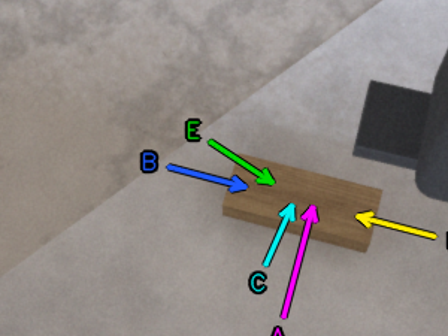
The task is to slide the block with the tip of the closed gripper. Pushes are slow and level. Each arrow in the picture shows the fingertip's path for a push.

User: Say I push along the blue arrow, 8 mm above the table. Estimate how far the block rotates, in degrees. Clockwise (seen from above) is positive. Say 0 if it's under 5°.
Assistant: 0
